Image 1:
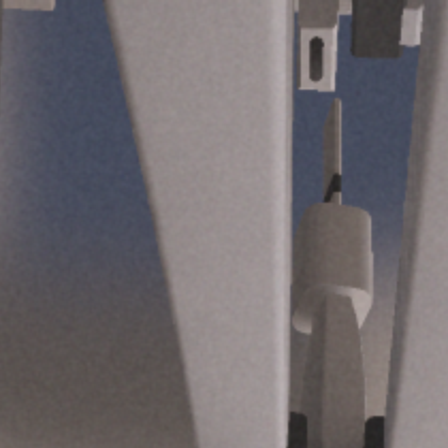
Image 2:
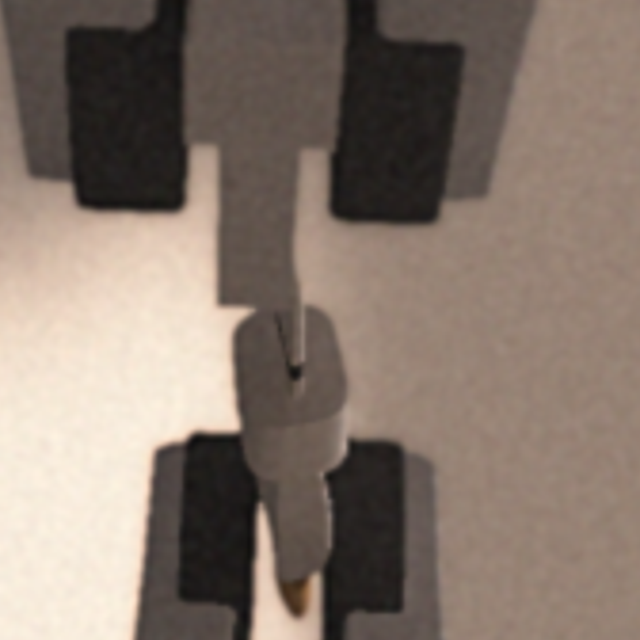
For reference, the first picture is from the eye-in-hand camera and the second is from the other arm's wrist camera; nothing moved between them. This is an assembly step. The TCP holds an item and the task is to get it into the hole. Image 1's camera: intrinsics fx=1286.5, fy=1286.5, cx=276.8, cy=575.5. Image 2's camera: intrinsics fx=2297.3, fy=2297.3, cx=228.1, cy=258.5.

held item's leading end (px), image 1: (331, 113)
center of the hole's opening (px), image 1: (316, 59)
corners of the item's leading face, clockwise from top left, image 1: (333, 97), (341, 98), (330, 130), (322, 128)
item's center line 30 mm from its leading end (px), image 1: (331, 356)
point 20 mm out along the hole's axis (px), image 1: (307, 188)
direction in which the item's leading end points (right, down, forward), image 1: [0.02, -0.91, 0.42]
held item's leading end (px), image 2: (288, 260)
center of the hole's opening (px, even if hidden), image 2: (255, 252)
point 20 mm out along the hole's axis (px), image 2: (246, 436)
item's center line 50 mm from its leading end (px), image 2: (291, 540)
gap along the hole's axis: 5 mm
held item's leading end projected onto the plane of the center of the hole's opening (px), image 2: (291, 210)
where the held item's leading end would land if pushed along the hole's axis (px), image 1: (333, 84)
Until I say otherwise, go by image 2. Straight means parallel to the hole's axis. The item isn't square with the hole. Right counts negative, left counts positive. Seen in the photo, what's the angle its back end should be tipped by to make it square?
2.0°
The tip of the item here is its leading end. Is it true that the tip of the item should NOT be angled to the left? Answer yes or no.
yes
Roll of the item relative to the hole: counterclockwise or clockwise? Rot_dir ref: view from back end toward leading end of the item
clockwise
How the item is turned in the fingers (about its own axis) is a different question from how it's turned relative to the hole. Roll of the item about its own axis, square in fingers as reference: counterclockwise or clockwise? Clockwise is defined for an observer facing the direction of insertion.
clockwise
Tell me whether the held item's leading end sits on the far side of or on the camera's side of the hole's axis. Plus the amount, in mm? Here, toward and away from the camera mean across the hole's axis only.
far side, 3 mm
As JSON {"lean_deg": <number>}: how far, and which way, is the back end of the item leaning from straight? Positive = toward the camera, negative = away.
{"lean_deg": -8.9}
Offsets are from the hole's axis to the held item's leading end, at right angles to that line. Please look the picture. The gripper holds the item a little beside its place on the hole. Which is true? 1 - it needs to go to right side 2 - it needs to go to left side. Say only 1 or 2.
2
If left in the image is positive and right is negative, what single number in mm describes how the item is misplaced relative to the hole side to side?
-2 mm
